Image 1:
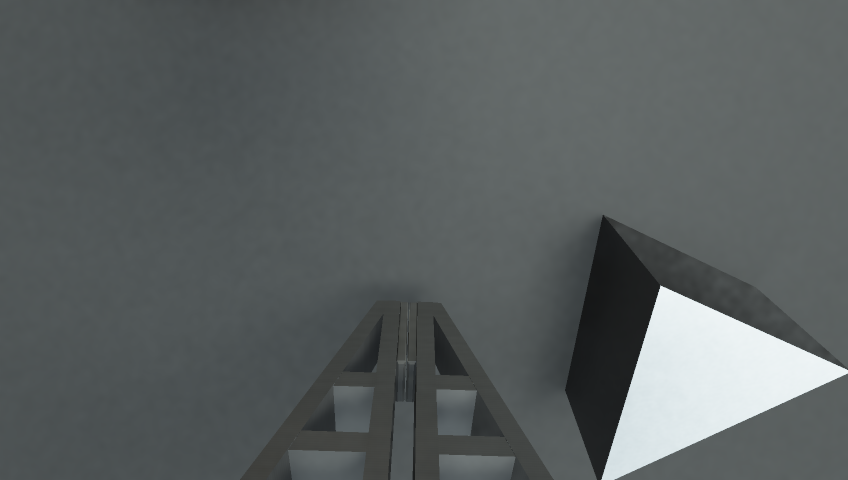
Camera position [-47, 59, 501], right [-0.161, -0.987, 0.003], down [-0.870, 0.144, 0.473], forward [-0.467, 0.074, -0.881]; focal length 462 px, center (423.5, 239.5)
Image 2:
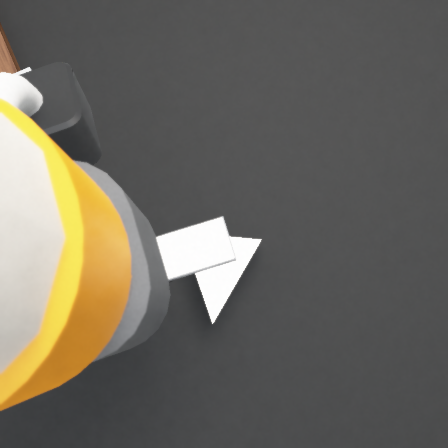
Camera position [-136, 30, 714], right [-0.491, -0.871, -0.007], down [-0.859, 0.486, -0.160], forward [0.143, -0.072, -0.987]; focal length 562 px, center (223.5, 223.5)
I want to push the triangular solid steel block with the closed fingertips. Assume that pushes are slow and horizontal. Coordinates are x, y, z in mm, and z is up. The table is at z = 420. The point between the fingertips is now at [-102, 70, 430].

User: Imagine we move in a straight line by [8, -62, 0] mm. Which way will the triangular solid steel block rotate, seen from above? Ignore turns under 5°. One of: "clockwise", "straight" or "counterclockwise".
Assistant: clockwise

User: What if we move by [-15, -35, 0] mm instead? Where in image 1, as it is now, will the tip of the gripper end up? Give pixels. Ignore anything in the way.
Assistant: [593, 356]
